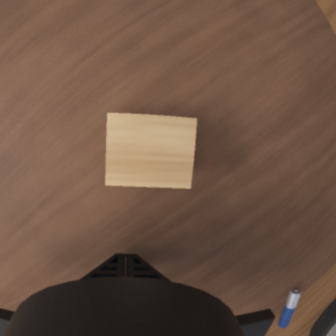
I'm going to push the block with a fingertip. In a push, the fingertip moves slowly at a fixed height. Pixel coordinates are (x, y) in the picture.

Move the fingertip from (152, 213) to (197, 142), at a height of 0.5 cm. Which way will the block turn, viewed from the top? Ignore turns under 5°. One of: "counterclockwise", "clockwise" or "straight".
counterclockwise
